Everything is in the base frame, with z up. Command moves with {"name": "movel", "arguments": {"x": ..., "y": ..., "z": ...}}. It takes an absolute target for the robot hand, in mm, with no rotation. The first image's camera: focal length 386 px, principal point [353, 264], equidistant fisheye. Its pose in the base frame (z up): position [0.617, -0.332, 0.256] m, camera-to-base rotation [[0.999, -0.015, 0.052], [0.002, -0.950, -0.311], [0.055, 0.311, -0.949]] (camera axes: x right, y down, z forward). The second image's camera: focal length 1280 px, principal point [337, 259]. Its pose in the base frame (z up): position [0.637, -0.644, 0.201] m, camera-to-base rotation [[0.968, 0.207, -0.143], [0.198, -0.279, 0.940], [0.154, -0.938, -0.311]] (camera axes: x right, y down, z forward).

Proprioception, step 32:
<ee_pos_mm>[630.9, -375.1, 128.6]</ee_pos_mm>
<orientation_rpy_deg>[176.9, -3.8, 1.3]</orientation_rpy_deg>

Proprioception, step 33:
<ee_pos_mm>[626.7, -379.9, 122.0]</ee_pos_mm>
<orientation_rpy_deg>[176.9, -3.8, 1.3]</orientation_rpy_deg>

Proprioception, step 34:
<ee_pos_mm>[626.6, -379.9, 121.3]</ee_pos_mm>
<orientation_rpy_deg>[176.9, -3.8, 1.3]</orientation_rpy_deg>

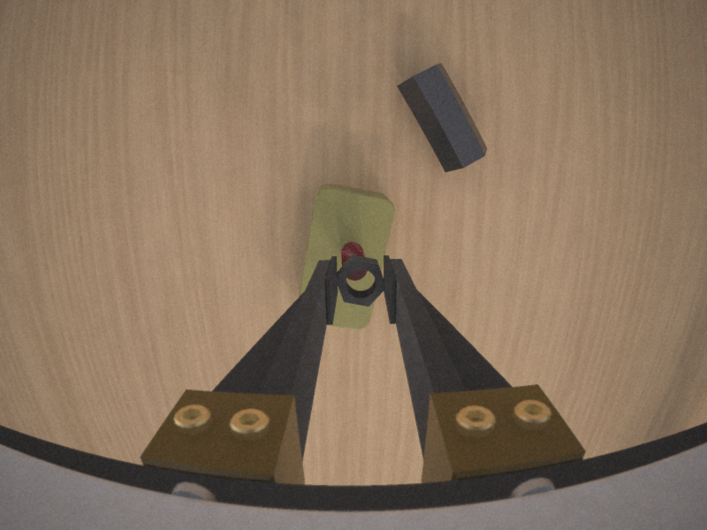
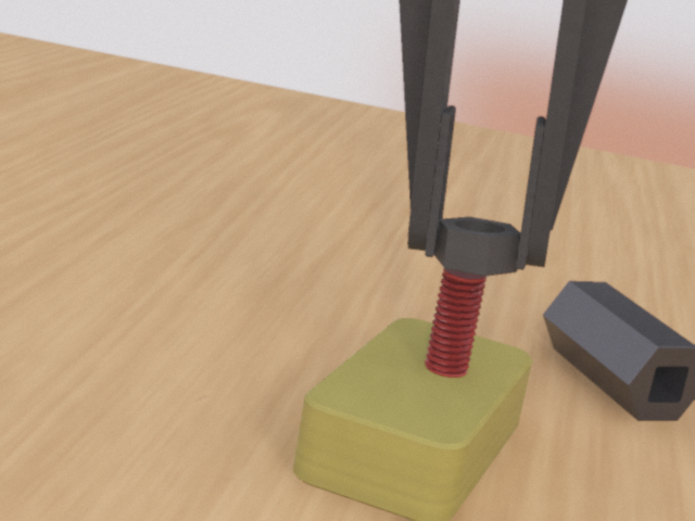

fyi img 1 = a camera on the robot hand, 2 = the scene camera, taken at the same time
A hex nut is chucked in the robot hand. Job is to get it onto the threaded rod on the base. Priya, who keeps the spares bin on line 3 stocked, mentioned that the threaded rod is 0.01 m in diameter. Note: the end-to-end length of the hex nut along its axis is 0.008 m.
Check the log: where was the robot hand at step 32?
[630.9, -375.1, 128.6]

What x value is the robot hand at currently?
626.6 mm
